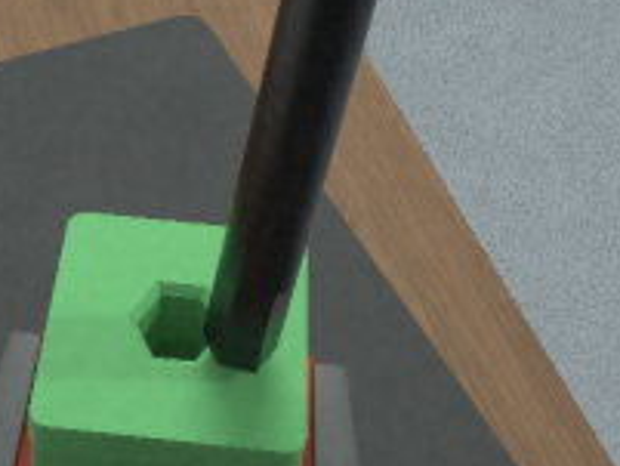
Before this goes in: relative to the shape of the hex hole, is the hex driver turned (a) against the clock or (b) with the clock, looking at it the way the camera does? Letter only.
b
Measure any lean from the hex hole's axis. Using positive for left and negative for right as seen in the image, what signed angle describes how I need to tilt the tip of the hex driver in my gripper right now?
-5°
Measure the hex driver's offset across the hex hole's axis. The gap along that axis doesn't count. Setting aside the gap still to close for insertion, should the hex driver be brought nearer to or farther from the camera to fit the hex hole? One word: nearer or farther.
farther
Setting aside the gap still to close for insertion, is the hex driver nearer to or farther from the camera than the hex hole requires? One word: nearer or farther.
nearer
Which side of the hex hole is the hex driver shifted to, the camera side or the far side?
The camera side, 1.9 mm.
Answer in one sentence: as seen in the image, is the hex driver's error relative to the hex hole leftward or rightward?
Its error is rightward.
